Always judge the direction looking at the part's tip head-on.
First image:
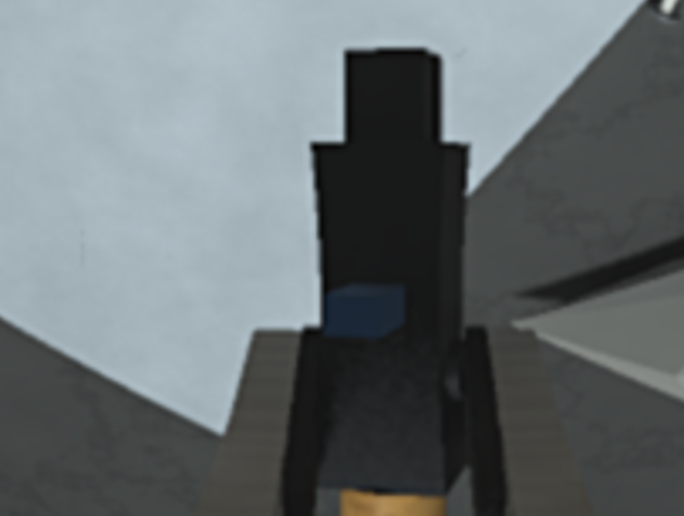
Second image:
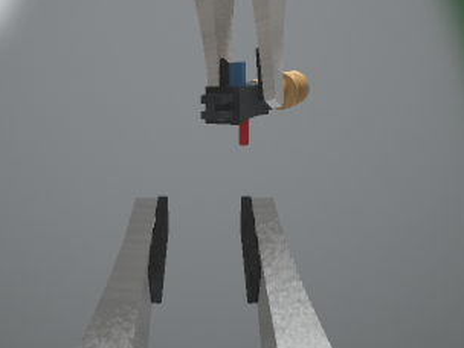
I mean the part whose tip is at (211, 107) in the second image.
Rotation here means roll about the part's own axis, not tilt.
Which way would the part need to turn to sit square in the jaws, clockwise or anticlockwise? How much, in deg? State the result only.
14° anticlockwise

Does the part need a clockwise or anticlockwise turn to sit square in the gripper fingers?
Anticlockwise
